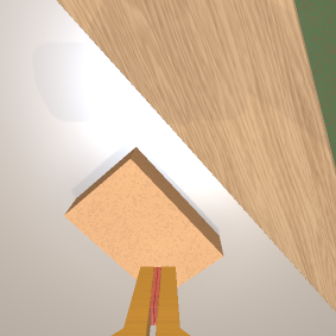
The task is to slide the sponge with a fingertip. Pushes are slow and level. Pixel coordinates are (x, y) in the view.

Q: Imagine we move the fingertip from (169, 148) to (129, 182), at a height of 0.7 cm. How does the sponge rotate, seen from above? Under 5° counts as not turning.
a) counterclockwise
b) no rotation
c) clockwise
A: a
